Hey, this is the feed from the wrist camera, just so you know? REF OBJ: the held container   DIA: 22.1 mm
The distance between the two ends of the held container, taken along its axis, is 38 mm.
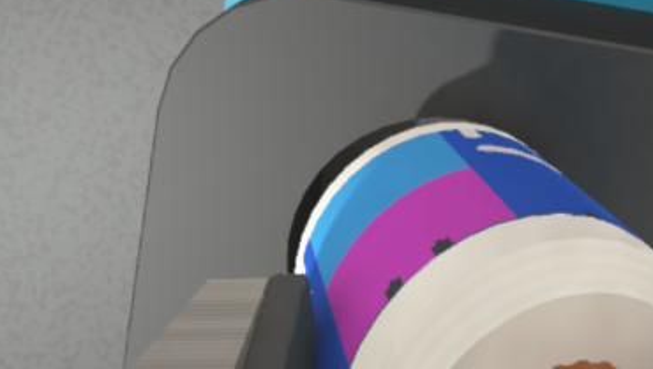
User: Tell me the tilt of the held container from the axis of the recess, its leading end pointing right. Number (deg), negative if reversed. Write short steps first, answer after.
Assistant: Leading end at (434, 251)
10 mm back along its center line: (472, 311)
If it were straight, that would be at (421, 320)
The difference has a component of 48.4 px right
At about 14.57 px/mm, that's 48.4 / 14.57 = 3.3 mm
Its rear end leans asin(3.3 / 10) = 19° that way, so its leading end points left
Final answer: -19

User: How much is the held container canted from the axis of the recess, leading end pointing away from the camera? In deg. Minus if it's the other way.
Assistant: +5

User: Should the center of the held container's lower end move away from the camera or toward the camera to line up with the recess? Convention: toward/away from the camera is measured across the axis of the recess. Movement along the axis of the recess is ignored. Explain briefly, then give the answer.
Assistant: Leading end at (434, 251), recess at (437, 263)
Gap along the axis ≈ 3.2 mm
Pushed straight in, it lands at (437, 232)
Its miss has a component of 30.5 px toward the camera
Scale that way ≈ 11.35 px/mm
Offset = 30.5 / 11.35 = 2.7 mm
Final answer: away
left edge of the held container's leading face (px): (320, 248)
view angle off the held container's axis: 29 deg
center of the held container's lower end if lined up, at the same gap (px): (434, 283)
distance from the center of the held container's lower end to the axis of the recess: 2.7 mm
